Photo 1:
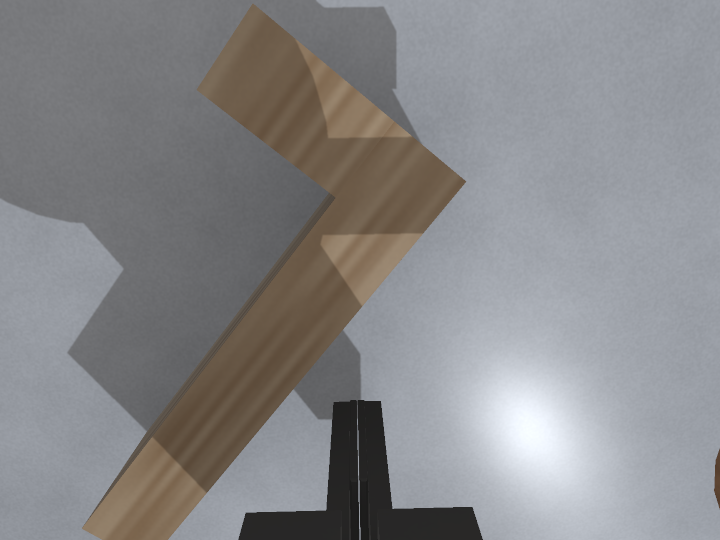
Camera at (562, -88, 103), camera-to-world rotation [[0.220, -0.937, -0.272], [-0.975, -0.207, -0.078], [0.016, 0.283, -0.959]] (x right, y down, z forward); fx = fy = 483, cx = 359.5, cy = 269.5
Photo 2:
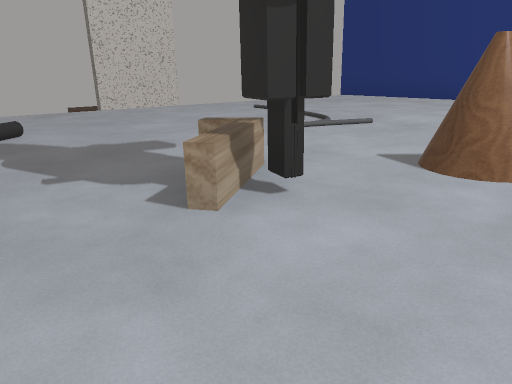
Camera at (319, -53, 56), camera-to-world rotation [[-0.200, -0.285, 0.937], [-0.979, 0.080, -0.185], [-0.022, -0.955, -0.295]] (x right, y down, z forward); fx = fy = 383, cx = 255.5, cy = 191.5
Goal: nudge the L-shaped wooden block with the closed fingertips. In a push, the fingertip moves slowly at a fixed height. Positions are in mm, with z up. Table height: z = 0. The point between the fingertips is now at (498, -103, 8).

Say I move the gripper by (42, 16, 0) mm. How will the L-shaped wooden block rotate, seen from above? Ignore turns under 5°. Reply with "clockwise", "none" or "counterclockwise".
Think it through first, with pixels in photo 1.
The push goes from (357, 432) to (326, 241).
In photo 1, it goes mostly up.
The center of mass is at (275, 293). Projected to the push's height, it's at (280, 282).
The push's line passes right of the center of mass.
Pushing up, right of the center of mass, turns it counterclockwise.
Answer: counterclockwise
